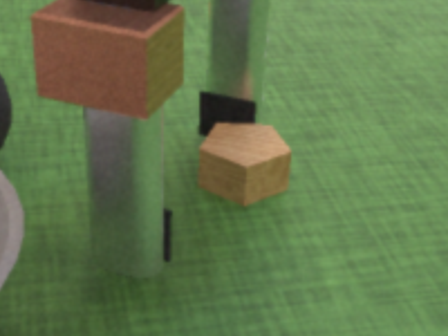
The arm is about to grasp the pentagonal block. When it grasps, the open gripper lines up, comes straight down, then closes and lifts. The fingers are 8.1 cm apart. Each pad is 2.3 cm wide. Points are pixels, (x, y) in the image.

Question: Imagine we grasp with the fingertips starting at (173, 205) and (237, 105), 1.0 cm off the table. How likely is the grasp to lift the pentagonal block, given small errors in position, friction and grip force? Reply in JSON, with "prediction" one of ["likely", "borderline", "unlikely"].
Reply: {"prediction": "likely"}
